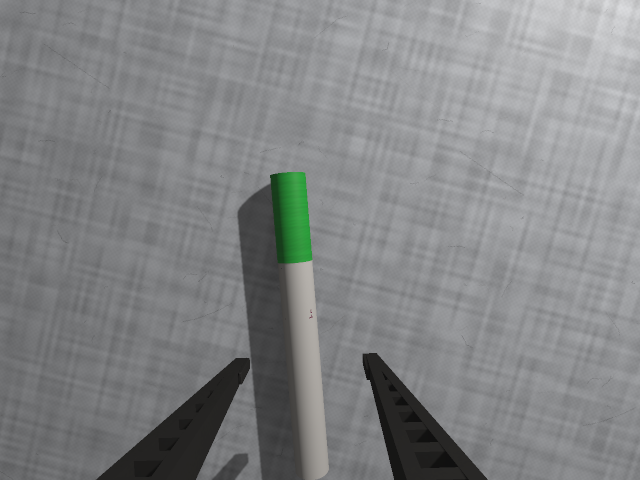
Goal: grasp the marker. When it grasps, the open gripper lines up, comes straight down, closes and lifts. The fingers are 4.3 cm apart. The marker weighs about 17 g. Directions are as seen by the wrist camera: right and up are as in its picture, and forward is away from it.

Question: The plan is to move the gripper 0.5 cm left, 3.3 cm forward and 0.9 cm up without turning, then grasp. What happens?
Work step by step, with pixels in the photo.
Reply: Open fingertips: (251, 320) and (343, 317)
Their height above the table: 0.8 cm
Way in: clear.
The fingers overlap it by 0.8 cm from their tips.
Width at the pads: 1.5 cm
Once gripped, the pads press on it about 5° from head-on.
Weight: about 17 g
Center of mass: (300, 324), 0.2 cm horizontally from the middle of where it's gripped
The pads can hold that.
Answer: It's held firmly, and lifts cleanly.

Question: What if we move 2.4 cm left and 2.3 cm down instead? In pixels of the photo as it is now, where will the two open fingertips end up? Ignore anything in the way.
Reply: (188, 422) and (300, 418)

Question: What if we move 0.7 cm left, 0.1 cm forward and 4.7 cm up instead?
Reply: (231, 240) and (343, 235)
